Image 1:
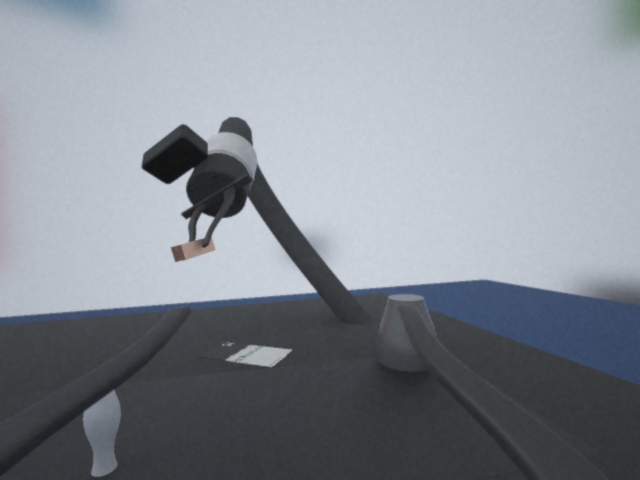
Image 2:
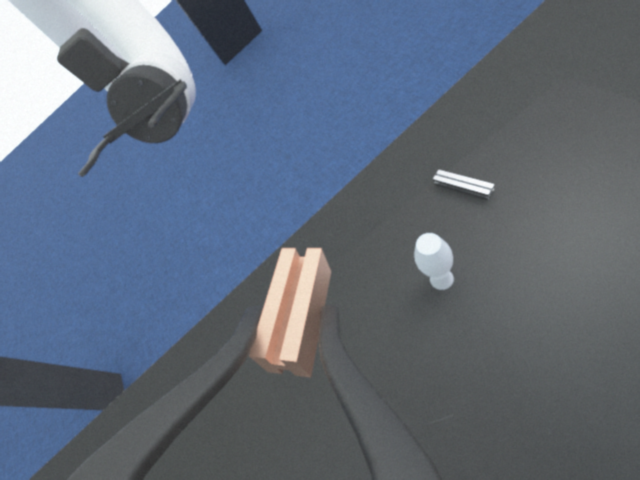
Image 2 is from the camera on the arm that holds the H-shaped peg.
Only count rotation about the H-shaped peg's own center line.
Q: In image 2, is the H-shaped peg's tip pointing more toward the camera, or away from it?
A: away
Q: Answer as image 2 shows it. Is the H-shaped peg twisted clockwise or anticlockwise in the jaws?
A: anticlockwise
